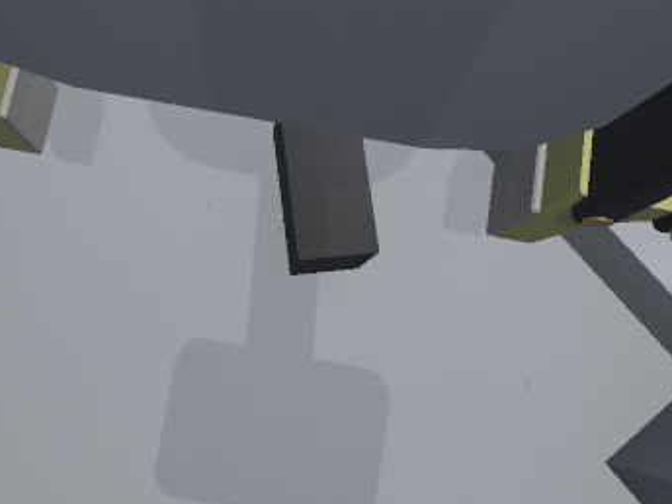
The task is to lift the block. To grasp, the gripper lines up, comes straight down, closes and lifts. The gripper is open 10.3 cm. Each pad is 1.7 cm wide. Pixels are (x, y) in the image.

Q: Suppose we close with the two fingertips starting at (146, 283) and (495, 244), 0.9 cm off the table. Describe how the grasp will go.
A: It's held firmly, and lifts cleanly.
